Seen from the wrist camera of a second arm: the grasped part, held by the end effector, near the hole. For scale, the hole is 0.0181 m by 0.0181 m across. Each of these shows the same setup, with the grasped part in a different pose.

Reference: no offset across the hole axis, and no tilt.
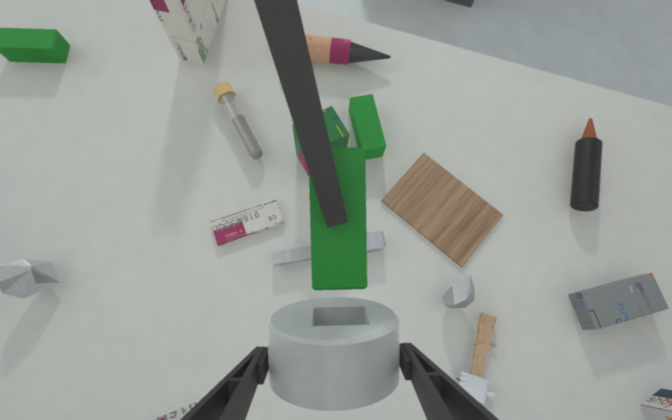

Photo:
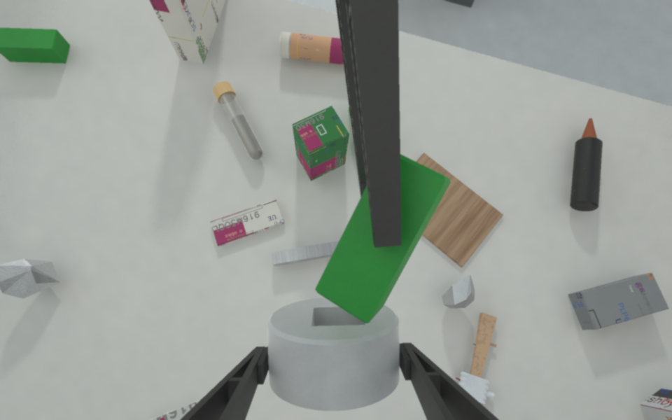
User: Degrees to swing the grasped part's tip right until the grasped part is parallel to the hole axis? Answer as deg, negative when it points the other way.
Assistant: 27

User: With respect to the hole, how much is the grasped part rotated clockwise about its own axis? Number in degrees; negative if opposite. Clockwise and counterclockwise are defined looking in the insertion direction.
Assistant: 21

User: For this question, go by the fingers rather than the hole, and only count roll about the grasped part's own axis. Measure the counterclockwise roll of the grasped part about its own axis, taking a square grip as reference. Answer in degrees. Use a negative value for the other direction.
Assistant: -19
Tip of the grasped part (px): [349, 301]
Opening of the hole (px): [339, 315]
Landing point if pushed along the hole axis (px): [349, 334]

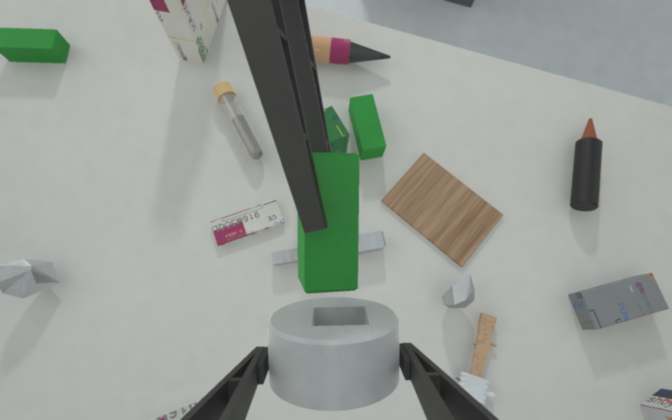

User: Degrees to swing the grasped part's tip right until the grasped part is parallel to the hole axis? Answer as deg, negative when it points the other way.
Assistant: 1

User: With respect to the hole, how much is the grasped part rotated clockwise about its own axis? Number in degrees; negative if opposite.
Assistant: -12

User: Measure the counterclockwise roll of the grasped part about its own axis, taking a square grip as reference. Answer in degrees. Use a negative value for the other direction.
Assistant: 23
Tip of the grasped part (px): [326, 285]
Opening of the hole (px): [339, 315]
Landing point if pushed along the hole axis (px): [327, 313]

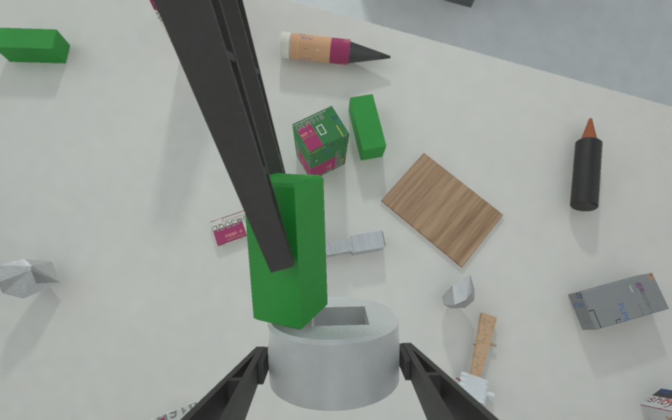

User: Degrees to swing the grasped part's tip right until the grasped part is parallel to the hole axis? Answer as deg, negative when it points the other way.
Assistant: -1

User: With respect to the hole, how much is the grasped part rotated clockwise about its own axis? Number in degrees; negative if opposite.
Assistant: 26

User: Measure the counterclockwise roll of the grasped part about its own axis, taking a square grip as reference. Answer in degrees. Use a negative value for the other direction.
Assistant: -26
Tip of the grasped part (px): [291, 313]
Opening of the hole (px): [339, 315]
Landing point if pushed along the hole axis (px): [292, 321]

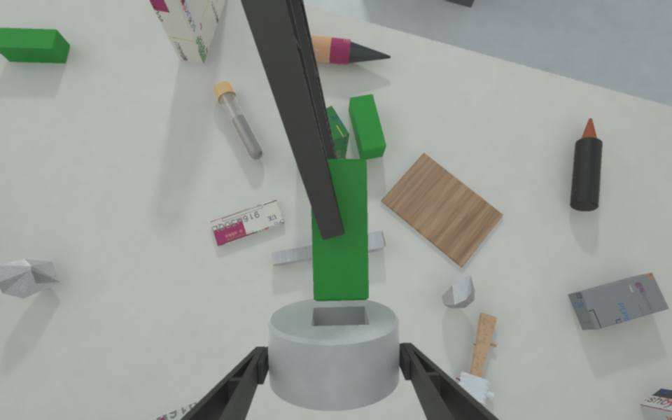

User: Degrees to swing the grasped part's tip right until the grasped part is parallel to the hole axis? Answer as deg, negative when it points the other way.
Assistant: 0

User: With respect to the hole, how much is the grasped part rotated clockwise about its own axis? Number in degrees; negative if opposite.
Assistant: 0

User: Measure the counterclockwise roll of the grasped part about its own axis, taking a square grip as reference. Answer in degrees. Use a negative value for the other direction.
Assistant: 7
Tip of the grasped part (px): [340, 293]
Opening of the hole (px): [339, 315]
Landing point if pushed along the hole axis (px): [341, 315]

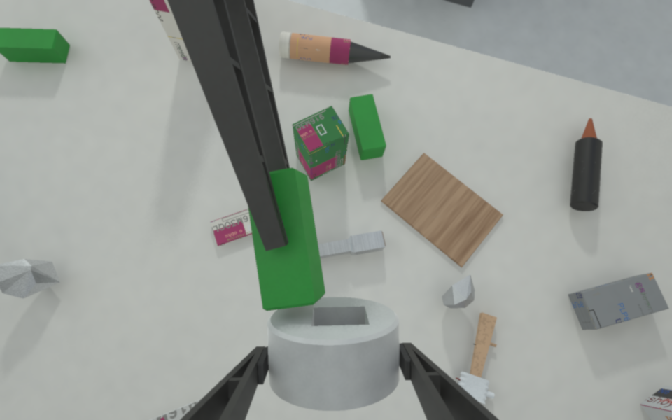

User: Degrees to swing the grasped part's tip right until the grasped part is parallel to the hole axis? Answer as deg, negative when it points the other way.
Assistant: -7

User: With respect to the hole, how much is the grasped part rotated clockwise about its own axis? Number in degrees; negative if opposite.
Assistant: 10

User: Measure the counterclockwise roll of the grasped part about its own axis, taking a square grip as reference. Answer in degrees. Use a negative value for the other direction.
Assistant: -2
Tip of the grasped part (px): [296, 303]
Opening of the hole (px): [339, 315]
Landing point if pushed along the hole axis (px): [296, 315]

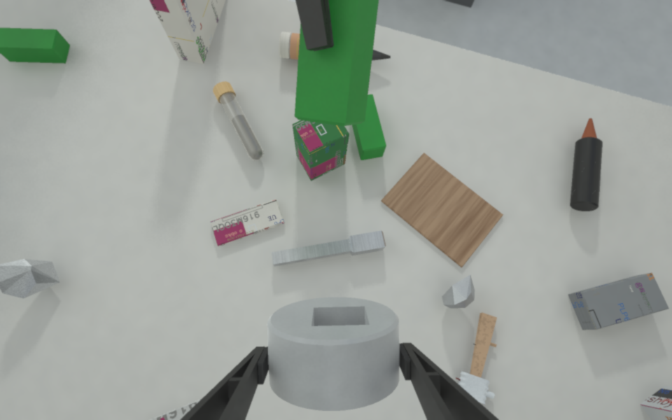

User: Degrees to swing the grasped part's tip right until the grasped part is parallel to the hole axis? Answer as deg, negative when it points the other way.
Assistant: 7

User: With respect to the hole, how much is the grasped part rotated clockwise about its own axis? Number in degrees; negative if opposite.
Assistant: 24

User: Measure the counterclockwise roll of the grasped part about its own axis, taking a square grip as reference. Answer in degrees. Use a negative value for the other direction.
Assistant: 0
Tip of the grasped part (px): [330, 121]
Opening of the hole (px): [339, 315]
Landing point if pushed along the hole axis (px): [334, 314]

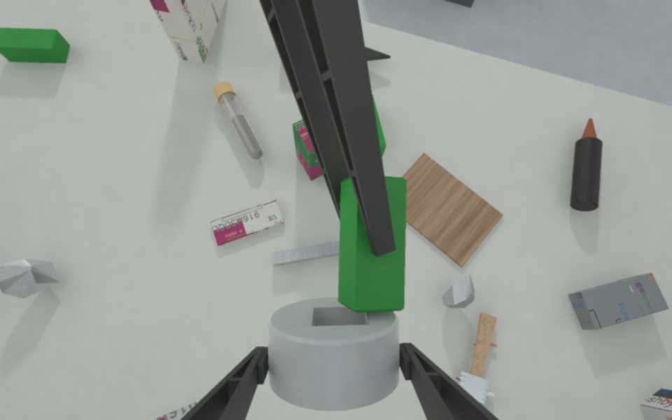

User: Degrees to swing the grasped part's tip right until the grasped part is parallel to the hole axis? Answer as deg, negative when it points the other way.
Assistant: 2

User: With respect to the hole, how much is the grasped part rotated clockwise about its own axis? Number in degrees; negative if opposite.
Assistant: -17

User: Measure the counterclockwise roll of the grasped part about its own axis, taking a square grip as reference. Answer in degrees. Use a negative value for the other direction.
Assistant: -1
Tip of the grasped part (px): [369, 307]
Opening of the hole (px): [339, 315]
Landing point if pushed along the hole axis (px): [369, 312]
